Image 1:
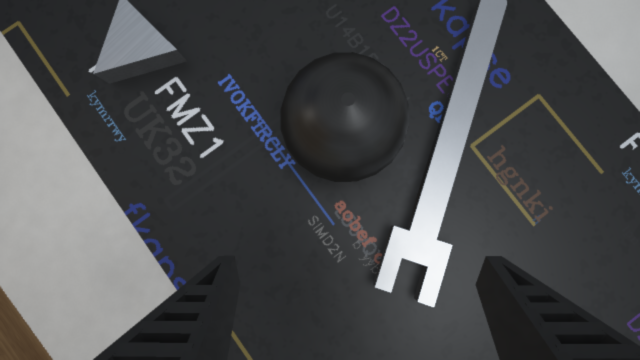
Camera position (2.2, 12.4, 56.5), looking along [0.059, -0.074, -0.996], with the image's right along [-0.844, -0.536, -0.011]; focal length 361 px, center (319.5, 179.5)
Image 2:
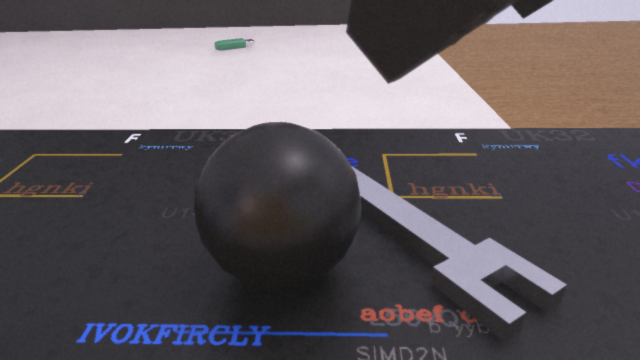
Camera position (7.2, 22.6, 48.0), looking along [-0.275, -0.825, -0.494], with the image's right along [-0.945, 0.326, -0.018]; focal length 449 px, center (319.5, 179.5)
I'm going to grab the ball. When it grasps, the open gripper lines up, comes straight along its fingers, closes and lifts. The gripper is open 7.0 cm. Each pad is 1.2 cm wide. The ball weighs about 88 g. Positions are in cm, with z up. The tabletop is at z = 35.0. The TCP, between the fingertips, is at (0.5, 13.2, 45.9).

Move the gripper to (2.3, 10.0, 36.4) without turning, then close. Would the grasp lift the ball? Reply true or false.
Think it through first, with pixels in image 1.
Open fingertips: (283, 176) and (408, 176)
Their height above the table: 1.4 cm
Way in: clear.
The fingers overlap it by 1.4 cm from their tips.
They meet a corner or a slope.
That's too steep for friction to hold.
Answer: false
